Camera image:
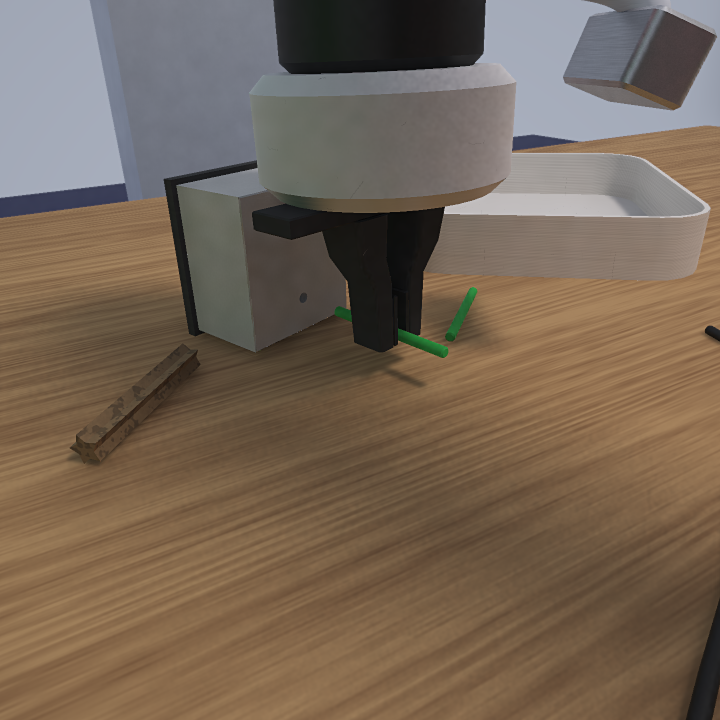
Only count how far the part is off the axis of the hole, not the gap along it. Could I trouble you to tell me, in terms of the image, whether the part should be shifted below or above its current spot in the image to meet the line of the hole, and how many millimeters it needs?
Above, 1.0 mm

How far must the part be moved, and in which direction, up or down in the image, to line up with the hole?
1.0 mm up

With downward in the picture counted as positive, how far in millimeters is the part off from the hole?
+1.0 mm

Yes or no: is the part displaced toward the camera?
No

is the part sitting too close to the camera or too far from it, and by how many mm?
too far from the camera, 1.9 mm

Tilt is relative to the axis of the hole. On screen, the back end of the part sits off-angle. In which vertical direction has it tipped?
Down

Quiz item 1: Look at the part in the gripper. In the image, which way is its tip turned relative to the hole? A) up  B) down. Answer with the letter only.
A

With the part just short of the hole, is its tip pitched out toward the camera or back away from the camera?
Back away from the camera
